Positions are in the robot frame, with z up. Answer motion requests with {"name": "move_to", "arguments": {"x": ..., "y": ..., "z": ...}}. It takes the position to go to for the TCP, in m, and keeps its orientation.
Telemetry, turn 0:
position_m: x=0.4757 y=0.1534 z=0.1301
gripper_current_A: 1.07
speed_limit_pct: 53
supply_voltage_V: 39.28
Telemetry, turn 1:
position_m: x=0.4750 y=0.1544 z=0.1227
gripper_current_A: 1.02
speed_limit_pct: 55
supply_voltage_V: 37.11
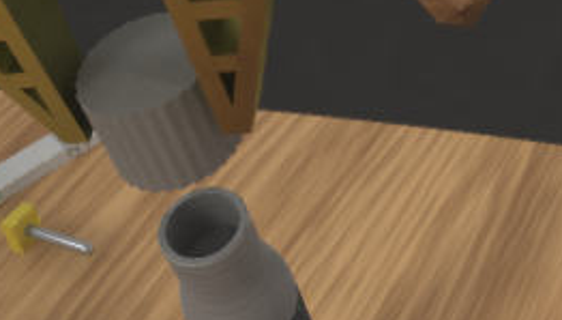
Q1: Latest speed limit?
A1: 55%

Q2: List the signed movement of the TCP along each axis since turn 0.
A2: x=-0.0007 y=0.0010 z=-0.0074

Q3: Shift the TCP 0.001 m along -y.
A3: {"name": "move_to", "arguments": {"x": 0.4750, "y": 0.1534, "z": 0.1227}}
